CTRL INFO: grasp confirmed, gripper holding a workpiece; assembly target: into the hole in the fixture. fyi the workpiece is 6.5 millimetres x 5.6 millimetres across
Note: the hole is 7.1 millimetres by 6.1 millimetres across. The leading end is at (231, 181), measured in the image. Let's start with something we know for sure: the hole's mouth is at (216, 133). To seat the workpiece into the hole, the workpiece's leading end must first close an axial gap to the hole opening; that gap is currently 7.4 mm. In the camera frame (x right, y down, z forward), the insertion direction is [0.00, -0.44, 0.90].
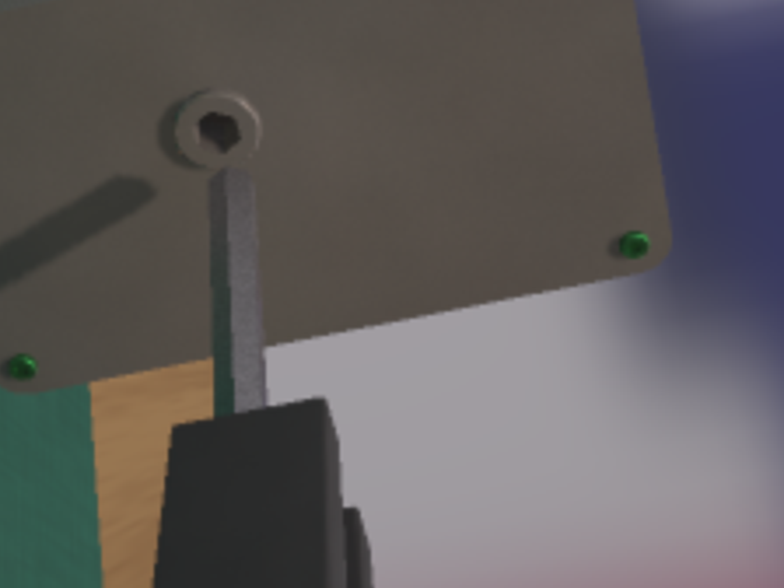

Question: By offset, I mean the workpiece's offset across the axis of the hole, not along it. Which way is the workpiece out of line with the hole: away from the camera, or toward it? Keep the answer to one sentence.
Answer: It is out of line away from the camera.

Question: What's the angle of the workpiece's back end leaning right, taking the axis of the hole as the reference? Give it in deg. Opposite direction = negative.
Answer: +3.8

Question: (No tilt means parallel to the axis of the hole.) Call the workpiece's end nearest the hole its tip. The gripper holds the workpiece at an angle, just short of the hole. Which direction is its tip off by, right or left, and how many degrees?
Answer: Left, 3.8 degrees

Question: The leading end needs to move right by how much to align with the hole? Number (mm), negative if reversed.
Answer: -2.4

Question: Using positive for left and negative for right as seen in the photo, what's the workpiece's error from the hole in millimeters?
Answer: -2.4 mm

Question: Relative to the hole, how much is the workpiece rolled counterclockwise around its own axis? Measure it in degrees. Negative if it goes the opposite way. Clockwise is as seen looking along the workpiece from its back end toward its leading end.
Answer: 0.0

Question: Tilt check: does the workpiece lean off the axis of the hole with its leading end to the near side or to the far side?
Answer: near side

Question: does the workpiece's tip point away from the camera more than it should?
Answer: no
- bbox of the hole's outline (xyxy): [192, 111, 240, 153]
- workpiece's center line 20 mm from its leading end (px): (236, 296)
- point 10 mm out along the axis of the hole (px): (213, 171)
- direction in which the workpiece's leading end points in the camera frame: [-0.05, -0.62, 0.78]
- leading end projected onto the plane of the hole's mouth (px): (232, 152)
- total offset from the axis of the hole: 3.8 mm
